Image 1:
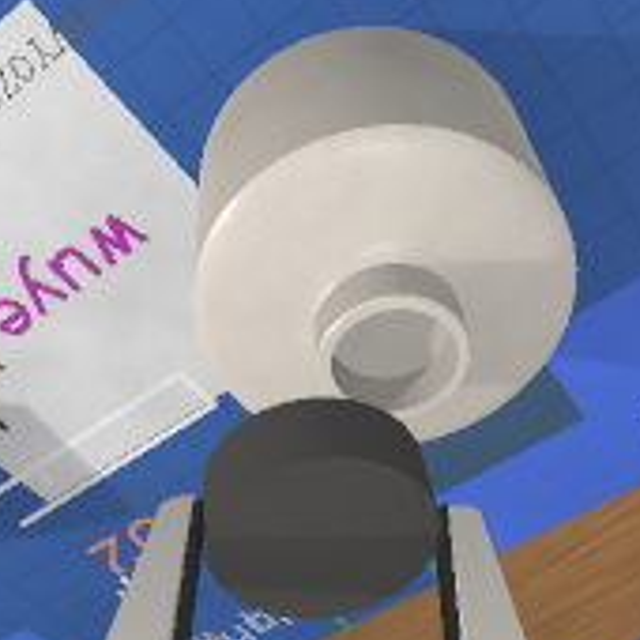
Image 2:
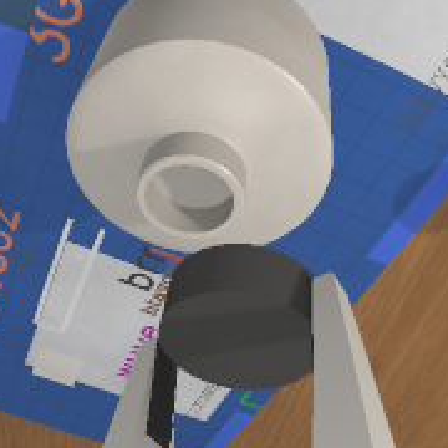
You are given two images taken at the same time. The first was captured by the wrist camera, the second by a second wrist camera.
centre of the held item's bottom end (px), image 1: [313, 482]
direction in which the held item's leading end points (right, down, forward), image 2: [0.13, -0.74, 0.66]
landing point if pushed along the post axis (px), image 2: [255, 191]
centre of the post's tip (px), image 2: [189, 200]
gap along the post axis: 38.0 mm
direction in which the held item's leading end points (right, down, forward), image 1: [-0.10, -0.67, 0.73]

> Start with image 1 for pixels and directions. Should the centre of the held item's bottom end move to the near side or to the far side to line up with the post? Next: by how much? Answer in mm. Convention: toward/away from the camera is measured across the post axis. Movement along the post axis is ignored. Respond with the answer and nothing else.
far side, 7.9 mm
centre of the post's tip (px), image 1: [394, 362]
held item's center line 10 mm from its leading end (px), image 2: [241, 331]
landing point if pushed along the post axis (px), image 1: [302, 342]

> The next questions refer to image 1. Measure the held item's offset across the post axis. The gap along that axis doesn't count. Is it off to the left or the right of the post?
left

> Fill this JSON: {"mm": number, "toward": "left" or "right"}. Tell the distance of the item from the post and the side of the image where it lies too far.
{"mm": 16.9, "toward": "left"}
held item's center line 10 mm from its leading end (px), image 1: [320, 527]
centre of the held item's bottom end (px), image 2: [246, 297]
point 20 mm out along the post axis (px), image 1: [407, 430]
